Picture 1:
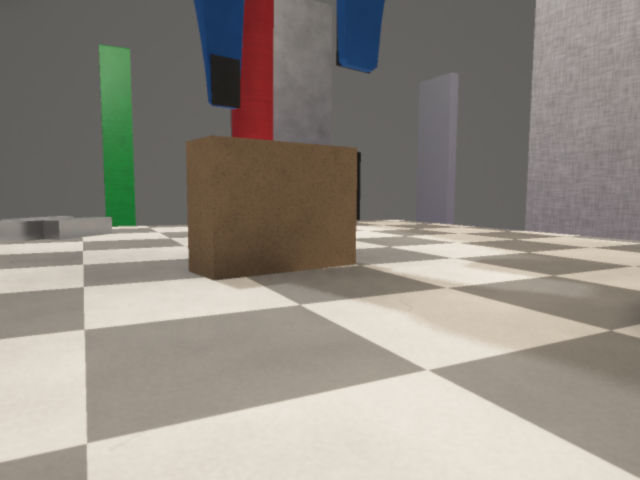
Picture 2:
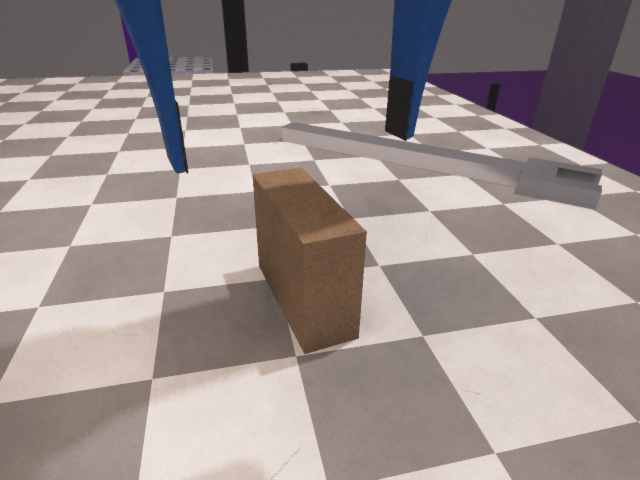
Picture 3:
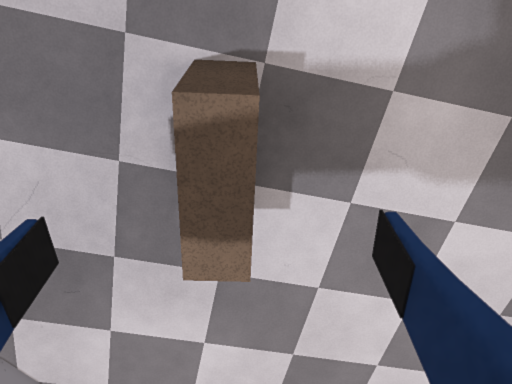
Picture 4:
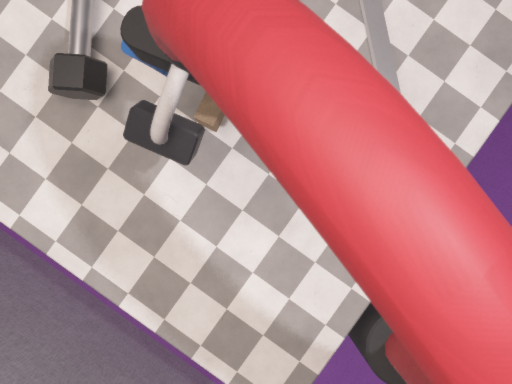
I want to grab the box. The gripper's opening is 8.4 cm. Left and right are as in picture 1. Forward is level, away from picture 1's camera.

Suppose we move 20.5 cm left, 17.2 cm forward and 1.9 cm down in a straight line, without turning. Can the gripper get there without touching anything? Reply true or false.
true
